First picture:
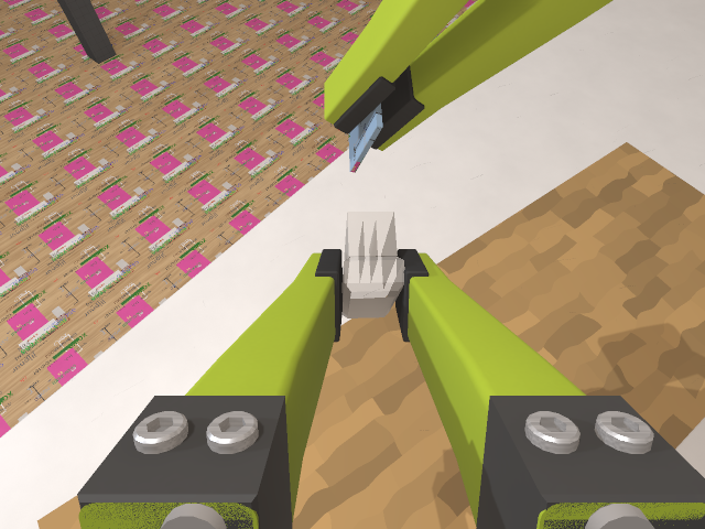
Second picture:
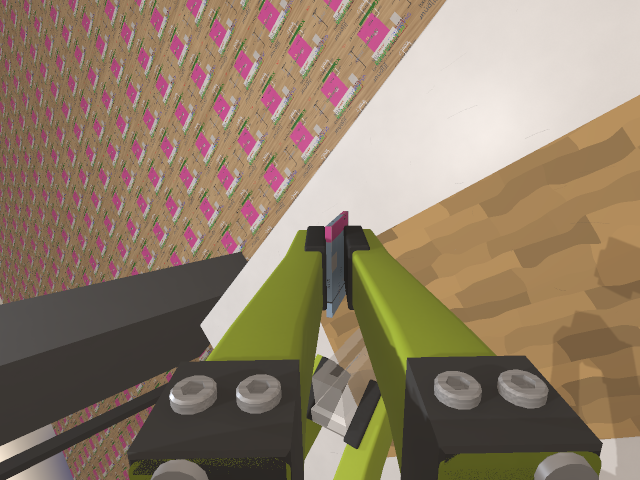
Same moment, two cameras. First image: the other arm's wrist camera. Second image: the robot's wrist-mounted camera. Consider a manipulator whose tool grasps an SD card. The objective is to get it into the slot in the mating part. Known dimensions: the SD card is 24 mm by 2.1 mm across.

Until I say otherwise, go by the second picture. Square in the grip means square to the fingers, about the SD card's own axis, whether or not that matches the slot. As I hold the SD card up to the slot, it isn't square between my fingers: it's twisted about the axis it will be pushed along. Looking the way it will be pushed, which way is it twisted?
Clockwise
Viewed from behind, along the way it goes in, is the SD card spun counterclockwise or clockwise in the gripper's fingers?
clockwise
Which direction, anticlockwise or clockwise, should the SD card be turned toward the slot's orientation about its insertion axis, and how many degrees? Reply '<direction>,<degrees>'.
clockwise,19
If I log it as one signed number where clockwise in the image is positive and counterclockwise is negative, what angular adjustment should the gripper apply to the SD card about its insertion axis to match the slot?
19°
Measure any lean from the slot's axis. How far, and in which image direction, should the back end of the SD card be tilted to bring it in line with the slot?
5° to the left
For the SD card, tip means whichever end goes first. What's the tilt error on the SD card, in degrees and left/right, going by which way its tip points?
5° left
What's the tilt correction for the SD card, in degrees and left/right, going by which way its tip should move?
5° right
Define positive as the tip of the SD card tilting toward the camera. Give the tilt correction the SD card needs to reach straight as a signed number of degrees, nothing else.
-6
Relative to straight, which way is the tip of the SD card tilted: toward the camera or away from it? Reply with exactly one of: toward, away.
toward
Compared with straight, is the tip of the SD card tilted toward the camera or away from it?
The tip is tilted 6° toward the camera.
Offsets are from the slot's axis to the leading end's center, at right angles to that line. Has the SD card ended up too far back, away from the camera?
No
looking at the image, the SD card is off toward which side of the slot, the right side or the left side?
the left side
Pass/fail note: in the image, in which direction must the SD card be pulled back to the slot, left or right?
Right
